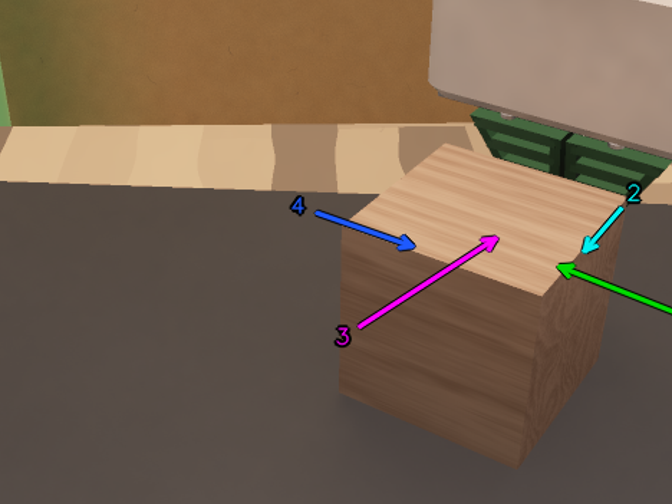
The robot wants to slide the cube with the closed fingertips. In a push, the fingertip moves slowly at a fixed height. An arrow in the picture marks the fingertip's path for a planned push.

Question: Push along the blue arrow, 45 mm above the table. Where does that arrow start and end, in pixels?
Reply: From (317, 213) to (412, 246)

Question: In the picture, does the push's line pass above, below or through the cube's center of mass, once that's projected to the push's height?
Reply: Below it

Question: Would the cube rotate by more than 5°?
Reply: Yes
